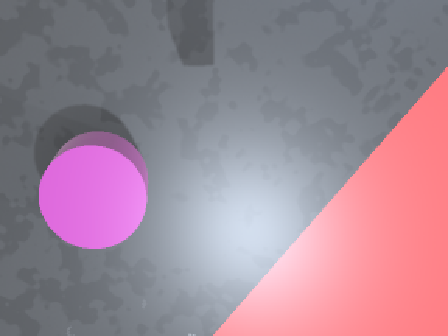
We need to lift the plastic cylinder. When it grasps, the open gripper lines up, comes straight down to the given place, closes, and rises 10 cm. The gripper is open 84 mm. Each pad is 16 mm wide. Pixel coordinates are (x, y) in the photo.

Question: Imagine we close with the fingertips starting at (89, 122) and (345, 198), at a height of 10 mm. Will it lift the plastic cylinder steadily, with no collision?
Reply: No
